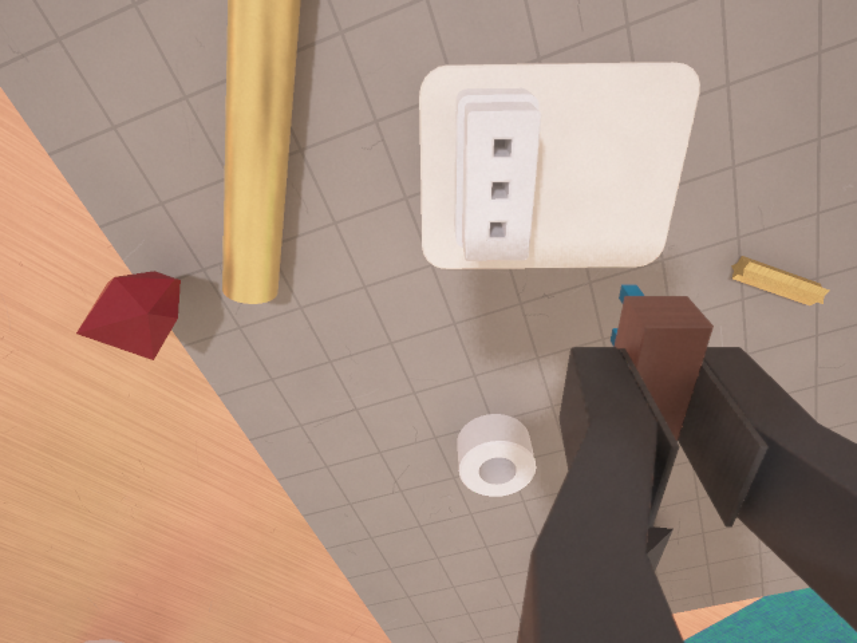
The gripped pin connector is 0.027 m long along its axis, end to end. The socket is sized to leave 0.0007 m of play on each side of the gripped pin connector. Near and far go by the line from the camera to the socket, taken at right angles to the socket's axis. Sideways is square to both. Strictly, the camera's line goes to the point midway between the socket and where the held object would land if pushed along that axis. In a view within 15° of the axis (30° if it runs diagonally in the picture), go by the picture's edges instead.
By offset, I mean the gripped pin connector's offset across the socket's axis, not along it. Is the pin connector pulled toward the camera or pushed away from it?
pushed
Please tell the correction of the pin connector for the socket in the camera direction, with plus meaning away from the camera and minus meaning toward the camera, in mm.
-34 mm
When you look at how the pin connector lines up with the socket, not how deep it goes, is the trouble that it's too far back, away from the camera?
Yes
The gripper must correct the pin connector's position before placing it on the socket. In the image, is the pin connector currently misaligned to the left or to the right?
To the right
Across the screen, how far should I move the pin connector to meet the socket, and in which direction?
11 mm to the left
